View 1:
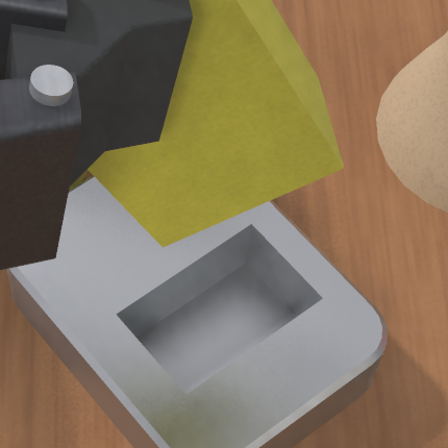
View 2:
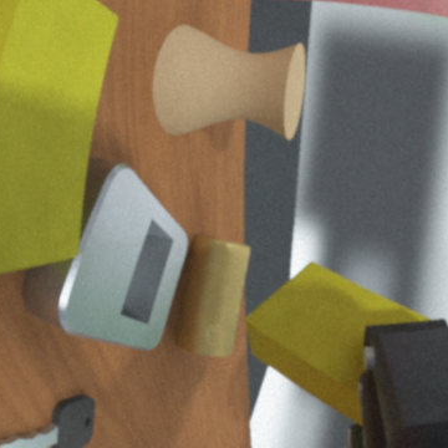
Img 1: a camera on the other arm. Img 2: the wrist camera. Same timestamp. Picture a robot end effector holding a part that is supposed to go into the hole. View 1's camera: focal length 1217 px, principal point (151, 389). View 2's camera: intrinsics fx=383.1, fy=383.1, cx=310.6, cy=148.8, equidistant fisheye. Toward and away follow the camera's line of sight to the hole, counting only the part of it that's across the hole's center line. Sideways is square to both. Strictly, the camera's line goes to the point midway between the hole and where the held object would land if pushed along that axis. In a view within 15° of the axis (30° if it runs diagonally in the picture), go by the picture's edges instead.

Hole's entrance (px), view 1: (219, 306)
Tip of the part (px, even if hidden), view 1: (242, 165)
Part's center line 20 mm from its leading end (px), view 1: (186, 92)
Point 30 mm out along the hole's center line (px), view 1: (229, 218)
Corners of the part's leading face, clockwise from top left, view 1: (153, 162), (316, 86), (339, 169), (169, 244)
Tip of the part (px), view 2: (280, 306)
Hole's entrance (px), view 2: (149, 274)
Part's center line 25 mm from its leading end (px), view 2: (345, 345)
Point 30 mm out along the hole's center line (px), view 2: (229, 295)
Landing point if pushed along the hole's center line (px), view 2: (150, 275)
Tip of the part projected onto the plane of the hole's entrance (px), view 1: (224, 311)
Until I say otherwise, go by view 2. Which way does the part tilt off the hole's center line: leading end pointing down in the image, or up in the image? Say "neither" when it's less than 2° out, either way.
Up
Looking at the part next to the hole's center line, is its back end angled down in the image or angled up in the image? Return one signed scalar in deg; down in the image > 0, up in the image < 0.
19
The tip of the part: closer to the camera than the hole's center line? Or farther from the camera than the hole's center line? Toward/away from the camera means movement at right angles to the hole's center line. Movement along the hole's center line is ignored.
Farther
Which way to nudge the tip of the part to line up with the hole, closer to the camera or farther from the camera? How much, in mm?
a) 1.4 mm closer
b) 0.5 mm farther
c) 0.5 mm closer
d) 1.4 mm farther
a
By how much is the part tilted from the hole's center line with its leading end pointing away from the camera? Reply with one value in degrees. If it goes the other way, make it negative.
21
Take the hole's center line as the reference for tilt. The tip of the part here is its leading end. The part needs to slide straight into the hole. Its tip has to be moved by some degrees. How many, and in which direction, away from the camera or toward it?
21 degrees, toward the camera.
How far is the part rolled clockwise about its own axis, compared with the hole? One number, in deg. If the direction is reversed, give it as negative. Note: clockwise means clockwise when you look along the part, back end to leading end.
29
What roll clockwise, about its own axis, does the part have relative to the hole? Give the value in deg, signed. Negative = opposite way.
29
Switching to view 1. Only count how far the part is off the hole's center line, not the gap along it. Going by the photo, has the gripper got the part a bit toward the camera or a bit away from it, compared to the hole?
A bit toward the camera, 0.9 mm.
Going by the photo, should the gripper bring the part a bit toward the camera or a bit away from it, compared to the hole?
A bit away from the camera, 0.9 mm.
